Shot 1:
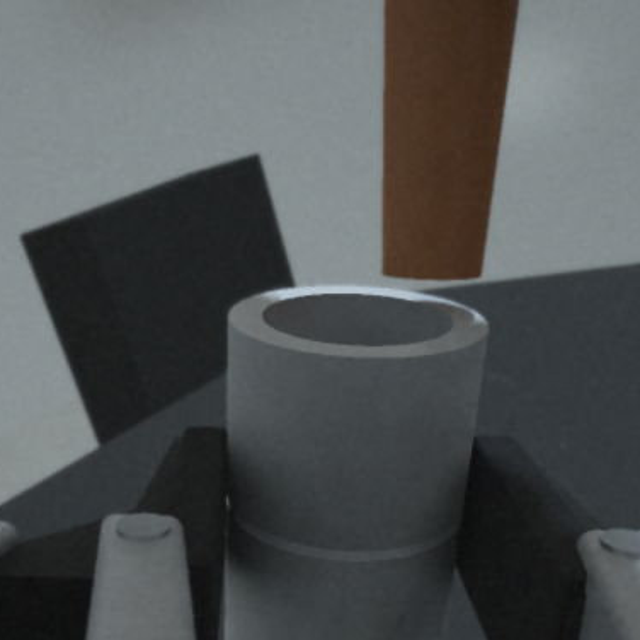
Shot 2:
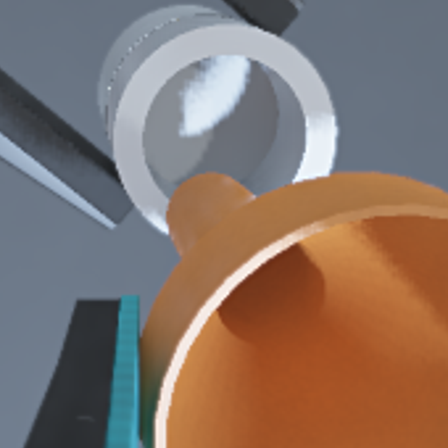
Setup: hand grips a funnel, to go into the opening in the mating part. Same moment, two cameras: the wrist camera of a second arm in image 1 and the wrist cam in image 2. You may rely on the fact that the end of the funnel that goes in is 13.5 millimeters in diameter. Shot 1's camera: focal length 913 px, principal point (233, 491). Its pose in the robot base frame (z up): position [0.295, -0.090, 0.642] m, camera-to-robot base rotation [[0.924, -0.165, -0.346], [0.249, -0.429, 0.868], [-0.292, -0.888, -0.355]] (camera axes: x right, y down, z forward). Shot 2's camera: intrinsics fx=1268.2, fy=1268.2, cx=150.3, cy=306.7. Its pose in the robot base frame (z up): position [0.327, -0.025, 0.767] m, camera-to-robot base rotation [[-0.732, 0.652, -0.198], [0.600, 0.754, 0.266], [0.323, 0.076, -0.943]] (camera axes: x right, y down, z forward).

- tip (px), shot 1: (431, 274)
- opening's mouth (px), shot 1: (356, 317)
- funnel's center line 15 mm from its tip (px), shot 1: (441, 128)
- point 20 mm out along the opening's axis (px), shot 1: (371, 118)
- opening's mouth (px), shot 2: (225, 139)
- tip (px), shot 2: (208, 215)
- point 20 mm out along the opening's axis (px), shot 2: (249, 166)
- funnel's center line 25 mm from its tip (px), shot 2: (261, 280)
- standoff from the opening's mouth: 4 mm
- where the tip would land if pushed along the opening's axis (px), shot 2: (205, 209)
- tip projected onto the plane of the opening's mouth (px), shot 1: (427, 309)
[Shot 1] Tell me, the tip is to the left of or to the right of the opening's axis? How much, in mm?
right, 8 mm
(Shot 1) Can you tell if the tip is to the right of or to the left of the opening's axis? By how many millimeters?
right, 8 mm
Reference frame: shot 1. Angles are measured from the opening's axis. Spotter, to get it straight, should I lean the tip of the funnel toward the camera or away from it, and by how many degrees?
Away from the camera, 7.1°
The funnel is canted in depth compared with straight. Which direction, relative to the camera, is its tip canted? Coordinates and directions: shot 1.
Toward the camera
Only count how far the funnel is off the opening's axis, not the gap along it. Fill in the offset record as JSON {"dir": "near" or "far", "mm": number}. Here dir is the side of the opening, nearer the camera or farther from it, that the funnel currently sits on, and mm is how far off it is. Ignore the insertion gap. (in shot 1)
{"dir": "far", "mm": 5}
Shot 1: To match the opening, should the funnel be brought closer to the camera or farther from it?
Closer
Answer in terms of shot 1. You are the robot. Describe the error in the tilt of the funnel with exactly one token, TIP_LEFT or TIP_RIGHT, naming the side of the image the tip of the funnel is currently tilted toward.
TIP_RIGHT
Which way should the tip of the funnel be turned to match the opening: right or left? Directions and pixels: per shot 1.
Left
